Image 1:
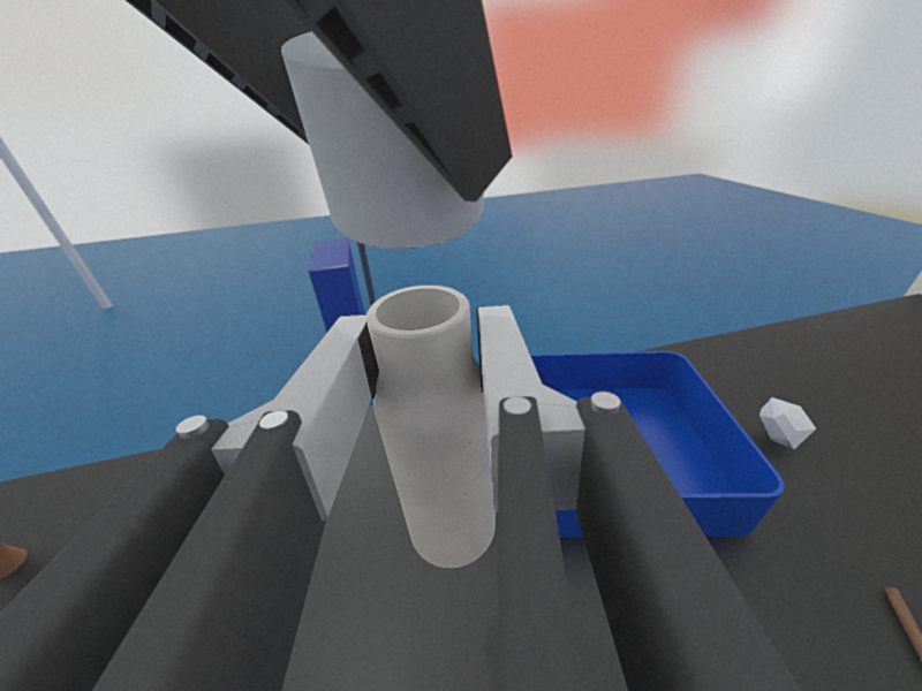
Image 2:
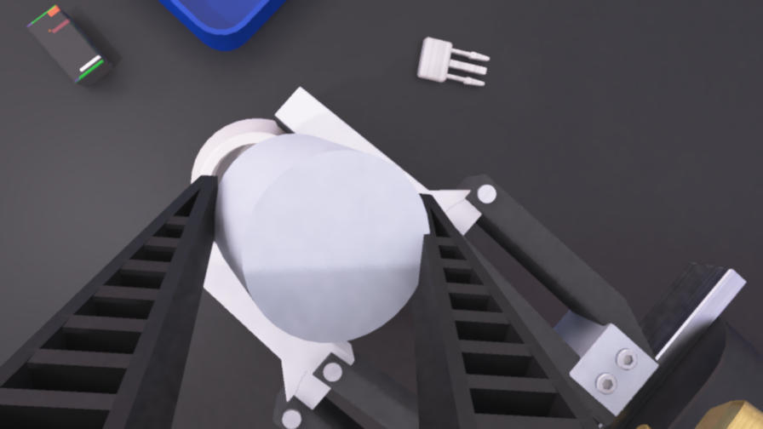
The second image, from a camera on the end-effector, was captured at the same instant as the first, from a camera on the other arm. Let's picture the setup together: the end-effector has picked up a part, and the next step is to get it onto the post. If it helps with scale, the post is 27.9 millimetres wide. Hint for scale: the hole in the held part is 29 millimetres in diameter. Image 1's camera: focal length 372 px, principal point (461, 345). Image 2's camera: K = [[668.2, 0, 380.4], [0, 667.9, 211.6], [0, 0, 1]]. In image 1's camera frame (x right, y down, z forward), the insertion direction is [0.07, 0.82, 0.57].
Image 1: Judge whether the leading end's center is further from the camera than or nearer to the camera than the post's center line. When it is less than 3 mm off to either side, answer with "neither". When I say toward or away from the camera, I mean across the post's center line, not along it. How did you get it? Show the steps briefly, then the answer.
Leading end at (408, 205), post at (417, 307)
Gap along the axis ≈ 28.5 mm
Pushed straight on, it lands at (425, 320)
Its miss has a component of 14.0 px nearer to the camera
Scale that way ≈ 1.87 px/mm
Offset = 14.0 / 1.87 = 7.5 mm
Final answer: Nearer
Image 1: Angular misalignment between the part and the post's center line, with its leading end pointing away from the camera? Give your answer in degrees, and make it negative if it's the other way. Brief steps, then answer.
Leading end at (408, 205)
10 mm back along its center line: (402, 156)
If it were straight, that would be at (400, 152)
The difference has a component of 1.9 px nearer to the camera
At about 0.73 px/mm, that's 1.9 / 0.73 = 2.6 mm
Its tail end leans asin(2.6 / 10) = 15° that way, so its leading end points further from the camera
Final answer: 15
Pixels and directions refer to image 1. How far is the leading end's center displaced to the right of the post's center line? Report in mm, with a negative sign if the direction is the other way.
1.4
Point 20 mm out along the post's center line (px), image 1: (406, 234)
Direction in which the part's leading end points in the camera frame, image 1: [0.00, 0.65, 0.76]
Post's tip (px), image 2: (258, 191)
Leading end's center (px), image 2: (294, 214)
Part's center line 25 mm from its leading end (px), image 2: (336, 245)
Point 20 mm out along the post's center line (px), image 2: (257, 197)
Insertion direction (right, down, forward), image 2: [-0.17, -0.09, 0.98]
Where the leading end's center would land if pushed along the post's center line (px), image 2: (288, 203)
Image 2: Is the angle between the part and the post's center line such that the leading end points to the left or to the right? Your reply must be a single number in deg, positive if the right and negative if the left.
-13
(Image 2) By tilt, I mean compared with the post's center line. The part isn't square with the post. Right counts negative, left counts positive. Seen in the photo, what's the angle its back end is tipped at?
-13°
